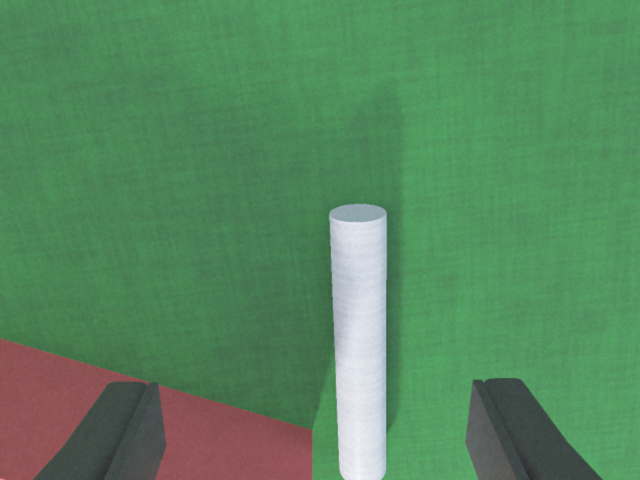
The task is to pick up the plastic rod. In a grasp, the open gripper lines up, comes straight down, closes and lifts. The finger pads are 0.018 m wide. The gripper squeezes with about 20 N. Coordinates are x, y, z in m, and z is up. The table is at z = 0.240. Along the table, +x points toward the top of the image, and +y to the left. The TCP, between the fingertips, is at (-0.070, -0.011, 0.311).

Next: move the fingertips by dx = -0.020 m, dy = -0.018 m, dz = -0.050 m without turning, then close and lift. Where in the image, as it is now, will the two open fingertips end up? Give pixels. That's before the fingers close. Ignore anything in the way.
(262, 362) and (475, 360)

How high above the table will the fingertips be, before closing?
0.021 m

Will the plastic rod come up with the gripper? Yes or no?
No

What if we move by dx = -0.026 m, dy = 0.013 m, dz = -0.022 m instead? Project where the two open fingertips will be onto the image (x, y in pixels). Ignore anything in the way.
(147, 437) and (393, 434)

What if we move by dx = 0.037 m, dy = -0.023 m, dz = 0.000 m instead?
(257, 269) and (598, 267)
